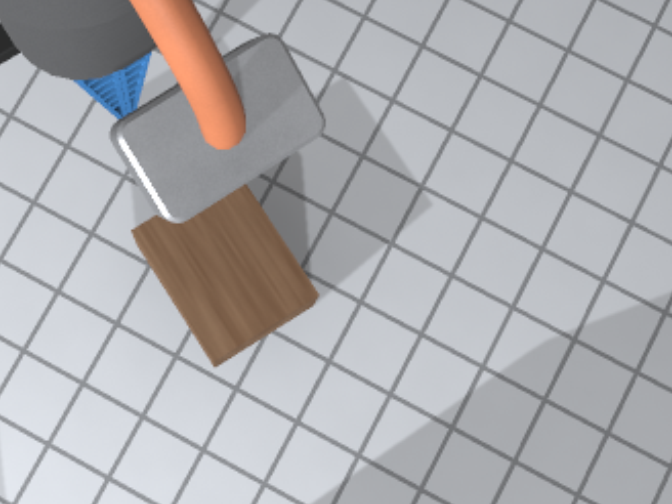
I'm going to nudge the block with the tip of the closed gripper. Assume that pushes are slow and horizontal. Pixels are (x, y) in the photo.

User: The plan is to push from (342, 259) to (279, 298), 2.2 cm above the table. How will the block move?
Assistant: It slides, and turns clockwise by about 20° (seen from above).
